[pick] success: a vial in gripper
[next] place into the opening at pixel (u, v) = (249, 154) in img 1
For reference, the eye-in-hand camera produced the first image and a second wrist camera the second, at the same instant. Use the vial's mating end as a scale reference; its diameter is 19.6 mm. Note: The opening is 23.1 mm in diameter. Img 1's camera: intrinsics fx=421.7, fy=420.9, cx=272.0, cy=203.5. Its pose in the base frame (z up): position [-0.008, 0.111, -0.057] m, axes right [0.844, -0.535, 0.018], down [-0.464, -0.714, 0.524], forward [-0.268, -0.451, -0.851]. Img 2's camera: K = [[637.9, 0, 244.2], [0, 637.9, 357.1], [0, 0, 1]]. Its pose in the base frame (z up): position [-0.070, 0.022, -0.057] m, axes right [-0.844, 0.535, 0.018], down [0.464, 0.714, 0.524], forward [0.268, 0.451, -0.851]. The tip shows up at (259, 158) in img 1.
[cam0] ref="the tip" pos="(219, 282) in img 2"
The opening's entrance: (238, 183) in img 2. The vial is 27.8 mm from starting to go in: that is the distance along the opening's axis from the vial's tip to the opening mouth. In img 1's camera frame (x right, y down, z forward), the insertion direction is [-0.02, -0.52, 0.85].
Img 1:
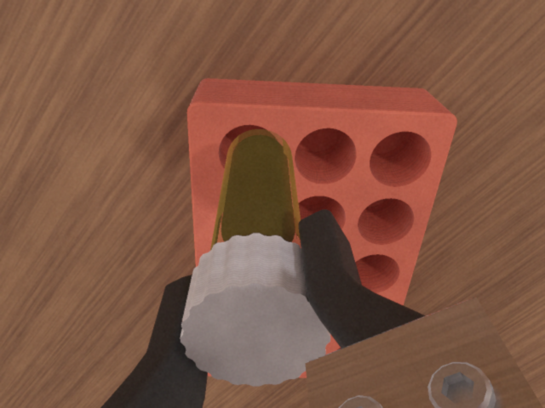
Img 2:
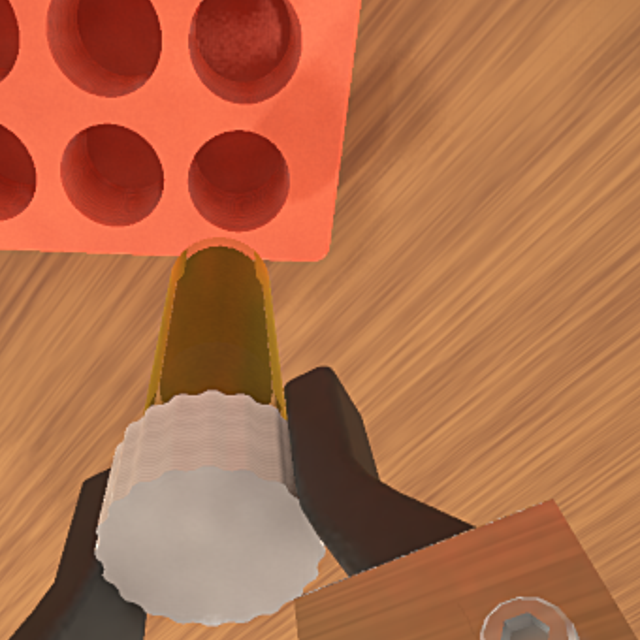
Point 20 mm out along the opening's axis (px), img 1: (248, 179)
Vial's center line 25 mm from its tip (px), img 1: (258, 201)
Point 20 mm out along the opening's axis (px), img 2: (239, 212)
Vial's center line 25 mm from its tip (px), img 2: (217, 346)
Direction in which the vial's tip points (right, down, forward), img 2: [-0.02, -0.52, 0.85]
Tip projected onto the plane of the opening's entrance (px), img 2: (221, 232)
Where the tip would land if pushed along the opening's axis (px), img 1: (260, 124)

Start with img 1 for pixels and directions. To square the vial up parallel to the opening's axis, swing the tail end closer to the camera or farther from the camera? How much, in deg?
0.1 deg closer

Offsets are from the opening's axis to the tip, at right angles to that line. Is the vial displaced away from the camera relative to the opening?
No

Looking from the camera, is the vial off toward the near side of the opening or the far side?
Near side

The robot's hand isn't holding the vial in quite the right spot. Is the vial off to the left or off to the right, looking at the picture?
It's off to the right.

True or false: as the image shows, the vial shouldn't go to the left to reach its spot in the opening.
False

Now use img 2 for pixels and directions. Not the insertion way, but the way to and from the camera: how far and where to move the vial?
11.6 mm closer to the camera

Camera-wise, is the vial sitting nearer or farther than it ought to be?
farther
